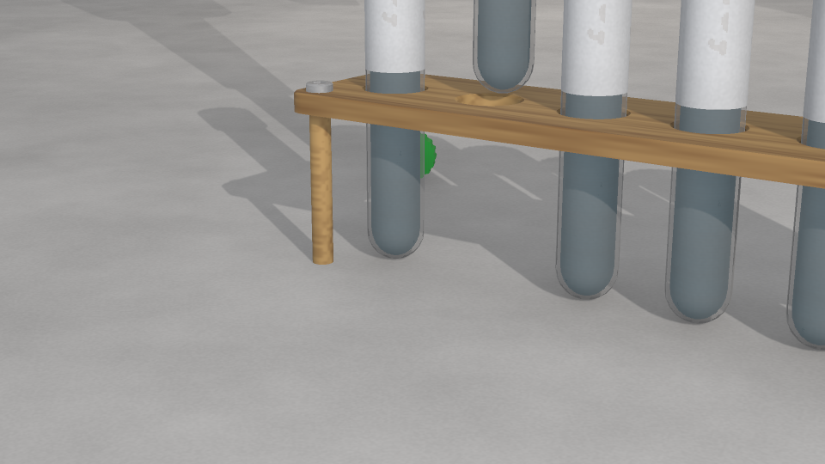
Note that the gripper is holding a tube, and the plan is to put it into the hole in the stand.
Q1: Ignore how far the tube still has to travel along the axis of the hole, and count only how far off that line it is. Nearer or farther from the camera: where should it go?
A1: nearer

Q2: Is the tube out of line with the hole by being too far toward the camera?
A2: No

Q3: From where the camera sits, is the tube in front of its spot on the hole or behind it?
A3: behind

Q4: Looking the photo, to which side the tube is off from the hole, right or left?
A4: Right

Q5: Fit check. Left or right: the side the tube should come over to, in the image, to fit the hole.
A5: Left

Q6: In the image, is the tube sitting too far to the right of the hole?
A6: Yes
